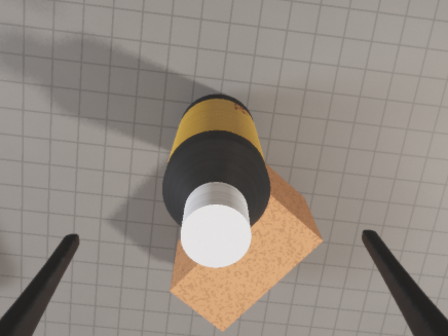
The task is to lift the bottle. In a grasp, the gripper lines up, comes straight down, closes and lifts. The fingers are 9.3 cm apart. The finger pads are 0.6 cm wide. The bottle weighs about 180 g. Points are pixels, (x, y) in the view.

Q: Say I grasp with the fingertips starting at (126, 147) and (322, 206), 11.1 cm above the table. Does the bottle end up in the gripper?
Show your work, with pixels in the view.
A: Way in: clear.
The fingers overlap it by 2.7 cm from their tips.
They meet a corner or a slope.
That's too steep for friction to hold.
Answer: No
